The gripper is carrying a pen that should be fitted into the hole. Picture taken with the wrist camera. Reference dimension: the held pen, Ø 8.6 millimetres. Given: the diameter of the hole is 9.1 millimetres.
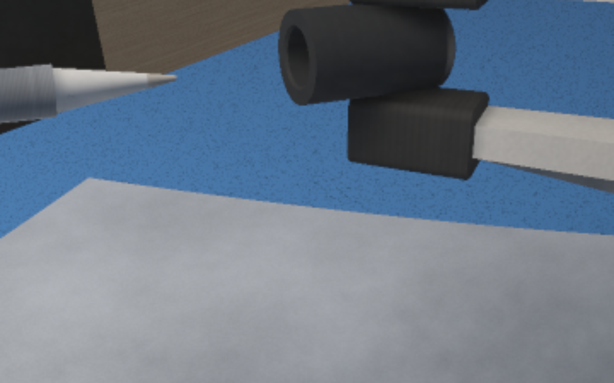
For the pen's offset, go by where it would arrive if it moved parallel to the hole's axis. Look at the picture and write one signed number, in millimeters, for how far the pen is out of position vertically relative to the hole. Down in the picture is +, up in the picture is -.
+1.2 mm
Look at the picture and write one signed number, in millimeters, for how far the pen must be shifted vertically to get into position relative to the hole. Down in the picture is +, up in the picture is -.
-1.2 mm
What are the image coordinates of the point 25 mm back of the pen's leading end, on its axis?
(23, 93)
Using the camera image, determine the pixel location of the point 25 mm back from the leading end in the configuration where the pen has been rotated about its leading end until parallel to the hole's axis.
(23, 93)
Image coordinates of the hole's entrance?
(296, 57)
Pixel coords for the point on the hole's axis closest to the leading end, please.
(191, 68)
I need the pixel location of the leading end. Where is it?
(176, 78)
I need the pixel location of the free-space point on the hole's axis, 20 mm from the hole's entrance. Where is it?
(172, 70)
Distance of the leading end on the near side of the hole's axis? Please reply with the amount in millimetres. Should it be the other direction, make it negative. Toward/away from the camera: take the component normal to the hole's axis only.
-10.5
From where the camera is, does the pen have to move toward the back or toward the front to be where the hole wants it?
front
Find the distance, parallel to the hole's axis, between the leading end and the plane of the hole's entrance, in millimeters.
17.1 mm
